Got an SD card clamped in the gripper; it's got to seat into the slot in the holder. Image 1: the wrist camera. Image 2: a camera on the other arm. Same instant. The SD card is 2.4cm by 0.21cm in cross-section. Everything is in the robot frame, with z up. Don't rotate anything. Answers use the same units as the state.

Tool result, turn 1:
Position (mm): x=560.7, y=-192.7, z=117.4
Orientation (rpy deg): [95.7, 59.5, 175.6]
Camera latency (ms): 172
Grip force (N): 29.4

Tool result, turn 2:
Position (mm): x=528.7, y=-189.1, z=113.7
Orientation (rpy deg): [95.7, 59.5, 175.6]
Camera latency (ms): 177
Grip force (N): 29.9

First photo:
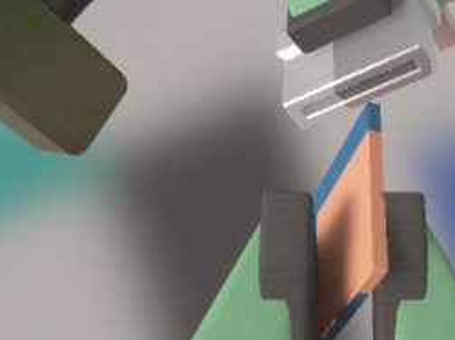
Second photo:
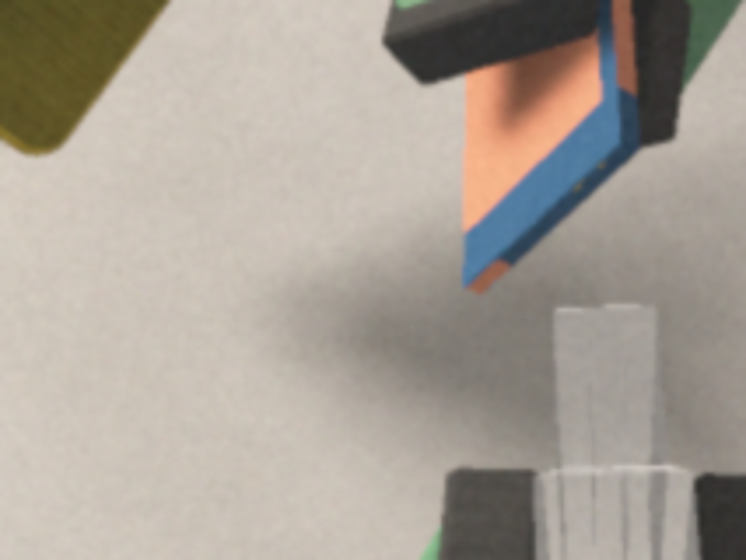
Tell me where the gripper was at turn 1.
x=560.7, y=-192.7, z=117.4
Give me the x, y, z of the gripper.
x=528.7, y=-189.1, z=113.7
